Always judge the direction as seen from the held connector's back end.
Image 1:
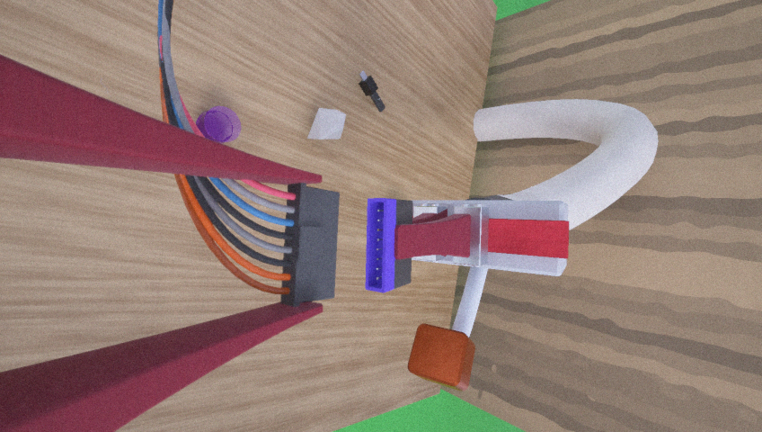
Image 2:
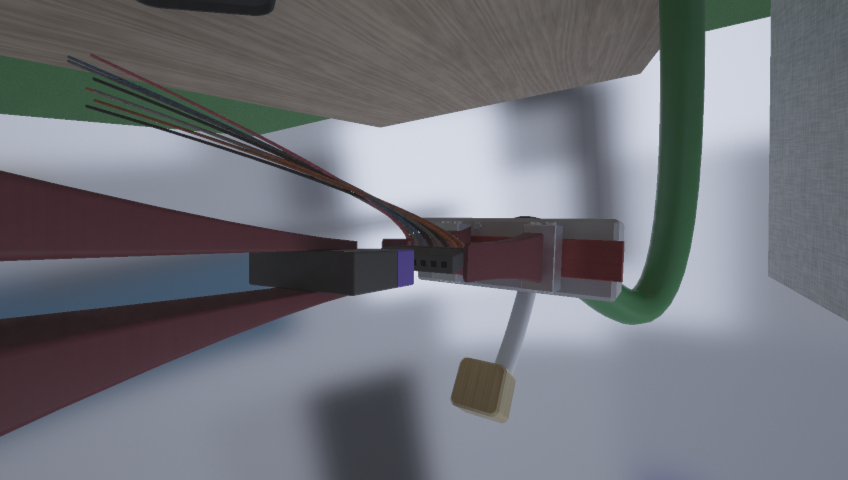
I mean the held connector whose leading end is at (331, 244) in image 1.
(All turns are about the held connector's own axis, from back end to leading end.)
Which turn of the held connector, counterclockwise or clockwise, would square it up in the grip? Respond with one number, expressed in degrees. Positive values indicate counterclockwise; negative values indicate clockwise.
-0.3
